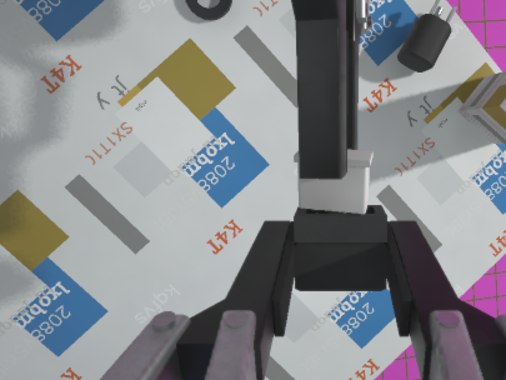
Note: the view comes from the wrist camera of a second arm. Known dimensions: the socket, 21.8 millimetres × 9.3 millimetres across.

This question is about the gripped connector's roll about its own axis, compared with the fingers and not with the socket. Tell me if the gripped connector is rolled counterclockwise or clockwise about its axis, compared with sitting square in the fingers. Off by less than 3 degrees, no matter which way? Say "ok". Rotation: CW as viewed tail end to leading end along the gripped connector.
ok
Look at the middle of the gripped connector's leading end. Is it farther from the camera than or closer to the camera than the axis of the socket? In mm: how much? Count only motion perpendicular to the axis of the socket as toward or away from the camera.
closer, 0.4 mm
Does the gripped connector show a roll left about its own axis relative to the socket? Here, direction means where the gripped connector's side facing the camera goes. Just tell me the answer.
yes
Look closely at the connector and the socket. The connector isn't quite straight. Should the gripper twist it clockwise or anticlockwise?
anticlockwise
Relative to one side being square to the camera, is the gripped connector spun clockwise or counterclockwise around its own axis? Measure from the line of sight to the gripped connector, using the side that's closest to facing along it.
clockwise
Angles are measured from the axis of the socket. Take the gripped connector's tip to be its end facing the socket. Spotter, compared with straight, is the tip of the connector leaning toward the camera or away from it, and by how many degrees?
Away from the camera, 14°
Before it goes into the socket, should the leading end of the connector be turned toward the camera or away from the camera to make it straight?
toward
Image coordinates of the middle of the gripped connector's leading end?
(333, 205)
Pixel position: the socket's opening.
(340, 210)
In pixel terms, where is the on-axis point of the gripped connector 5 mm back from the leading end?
(333, 191)
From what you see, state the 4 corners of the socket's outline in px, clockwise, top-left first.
(307, 206), (373, 206), (376, 213), (305, 213)
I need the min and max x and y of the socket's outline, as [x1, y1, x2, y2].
[305, 206, 376, 213]
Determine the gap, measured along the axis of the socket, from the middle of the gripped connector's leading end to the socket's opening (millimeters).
1.6 mm
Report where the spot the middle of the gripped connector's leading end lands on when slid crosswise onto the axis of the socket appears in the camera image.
(340, 205)
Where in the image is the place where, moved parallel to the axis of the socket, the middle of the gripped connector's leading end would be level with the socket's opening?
(333, 210)
